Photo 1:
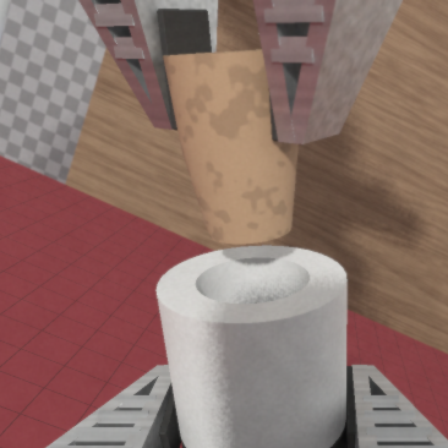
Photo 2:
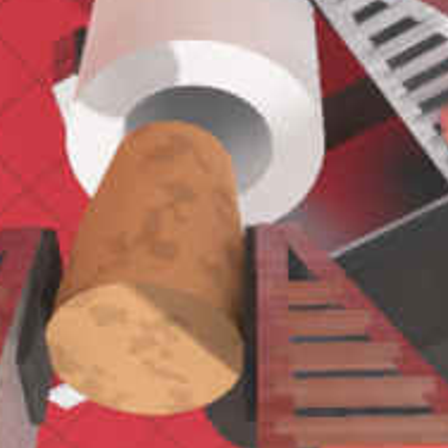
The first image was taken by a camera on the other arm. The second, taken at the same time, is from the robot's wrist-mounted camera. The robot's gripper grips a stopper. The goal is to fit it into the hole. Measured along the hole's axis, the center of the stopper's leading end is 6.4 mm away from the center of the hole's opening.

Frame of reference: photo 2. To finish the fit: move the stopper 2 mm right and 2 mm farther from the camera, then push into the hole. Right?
No. Tilt the stopper's rear end 2 deg right, pivoting on its leading end. Then make that move, and guide it straight in.
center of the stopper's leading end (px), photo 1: x=250, y=230
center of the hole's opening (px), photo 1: x=253, y=278
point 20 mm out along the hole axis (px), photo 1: x=242, y=140
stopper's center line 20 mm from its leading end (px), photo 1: x=234, y=86
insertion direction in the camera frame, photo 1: [0.02, 0.89, 0.45]
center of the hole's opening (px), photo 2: x=196, y=147
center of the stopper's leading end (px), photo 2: x=172, y=168
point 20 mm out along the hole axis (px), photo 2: x=187, y=281
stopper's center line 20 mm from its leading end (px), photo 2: x=150, y=315
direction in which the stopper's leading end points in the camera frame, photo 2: [0.03, -0.62, 0.79]
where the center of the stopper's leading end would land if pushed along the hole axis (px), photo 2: x=176, y=129
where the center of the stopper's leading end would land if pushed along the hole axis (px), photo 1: x=253, y=270
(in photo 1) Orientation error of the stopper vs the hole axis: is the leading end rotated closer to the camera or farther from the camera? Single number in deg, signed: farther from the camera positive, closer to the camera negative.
-2
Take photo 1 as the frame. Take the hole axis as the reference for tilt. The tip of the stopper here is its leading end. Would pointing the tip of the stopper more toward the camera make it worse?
Yes
